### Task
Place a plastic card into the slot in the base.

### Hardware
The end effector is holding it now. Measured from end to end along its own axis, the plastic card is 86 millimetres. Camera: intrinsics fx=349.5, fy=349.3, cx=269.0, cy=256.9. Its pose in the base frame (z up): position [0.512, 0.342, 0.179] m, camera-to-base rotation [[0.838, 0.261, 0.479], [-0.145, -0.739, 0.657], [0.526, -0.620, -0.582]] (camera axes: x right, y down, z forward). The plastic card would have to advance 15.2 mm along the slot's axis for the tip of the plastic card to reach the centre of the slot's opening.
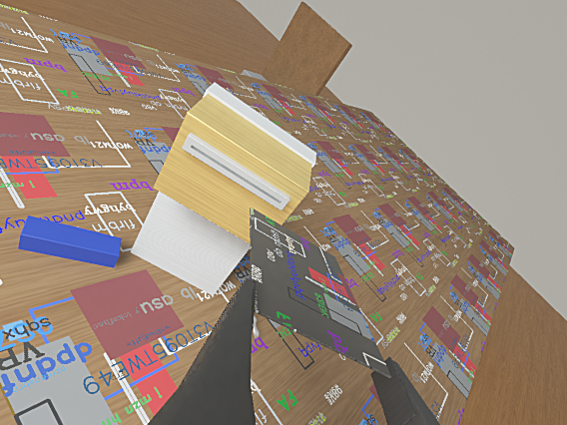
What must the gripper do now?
Tilt the plastic card's tail end 8 degrees left and 13 degrees away from the camera, pivoting on its tip. Move the plastic card 37.1 mm left and 14.8 mm toward the camera. Then guide it straight in.

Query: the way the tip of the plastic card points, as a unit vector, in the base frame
[0.26, 0.93, -0.25]

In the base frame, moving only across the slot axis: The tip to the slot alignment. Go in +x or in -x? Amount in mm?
-x, 37.6 mm

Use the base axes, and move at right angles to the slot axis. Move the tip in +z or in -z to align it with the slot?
+z

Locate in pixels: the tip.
(294, 233)

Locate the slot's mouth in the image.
(237, 175)

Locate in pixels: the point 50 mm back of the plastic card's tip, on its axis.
(308, 284)

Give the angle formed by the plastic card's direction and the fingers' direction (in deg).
3 degrees

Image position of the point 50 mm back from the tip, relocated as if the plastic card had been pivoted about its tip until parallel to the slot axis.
(284, 301)

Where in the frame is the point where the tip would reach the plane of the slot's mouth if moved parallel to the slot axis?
(296, 218)
